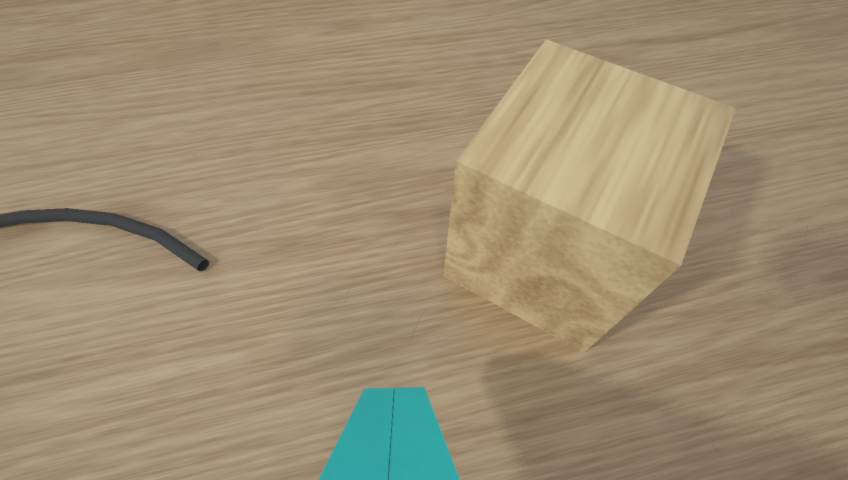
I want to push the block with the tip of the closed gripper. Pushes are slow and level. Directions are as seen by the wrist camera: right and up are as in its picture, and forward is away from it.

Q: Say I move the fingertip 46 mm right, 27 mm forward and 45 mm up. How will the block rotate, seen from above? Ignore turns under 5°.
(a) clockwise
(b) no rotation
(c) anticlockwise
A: b

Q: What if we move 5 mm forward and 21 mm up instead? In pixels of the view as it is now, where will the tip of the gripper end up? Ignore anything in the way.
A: (396, 315)

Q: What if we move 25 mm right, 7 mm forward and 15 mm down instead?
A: (483, 439)

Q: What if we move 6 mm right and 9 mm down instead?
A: (416, 429)

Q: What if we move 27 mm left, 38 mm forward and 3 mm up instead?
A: (326, 349)

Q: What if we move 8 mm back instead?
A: (393, 407)

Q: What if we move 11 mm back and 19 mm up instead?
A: (392, 333)

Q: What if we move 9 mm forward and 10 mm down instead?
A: (396, 420)
